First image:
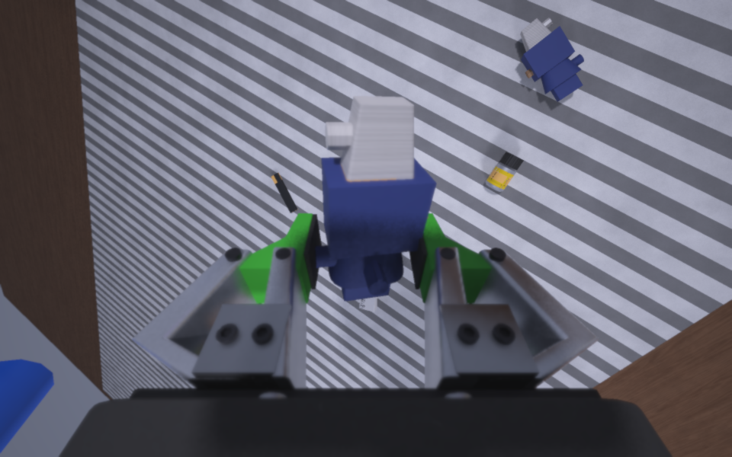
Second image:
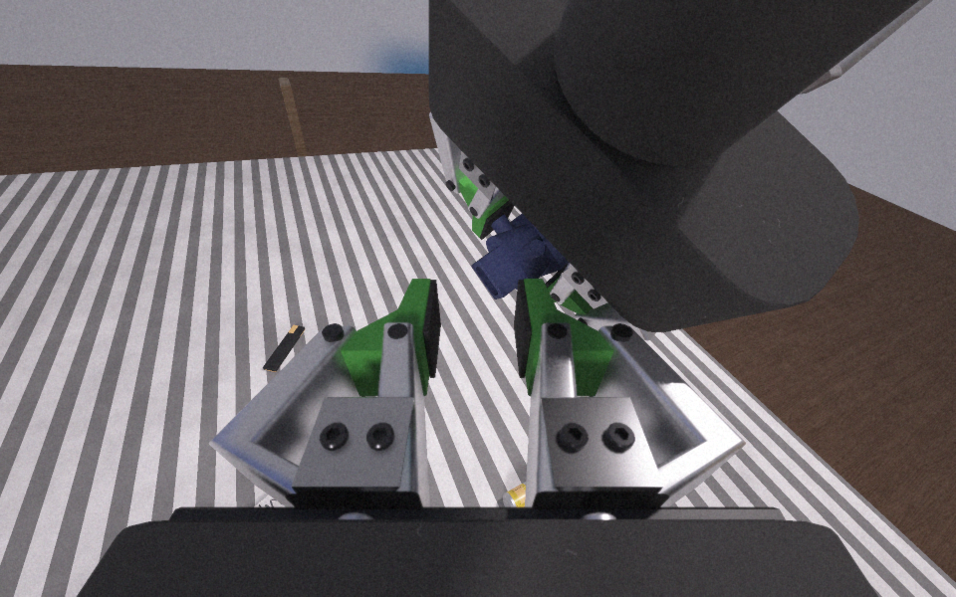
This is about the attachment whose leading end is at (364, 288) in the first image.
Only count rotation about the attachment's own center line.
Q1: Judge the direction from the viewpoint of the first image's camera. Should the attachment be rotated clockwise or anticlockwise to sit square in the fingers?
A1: Clockwise
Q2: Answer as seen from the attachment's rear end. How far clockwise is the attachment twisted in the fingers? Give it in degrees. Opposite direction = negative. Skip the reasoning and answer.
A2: -13
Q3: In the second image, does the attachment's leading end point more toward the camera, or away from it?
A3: Toward
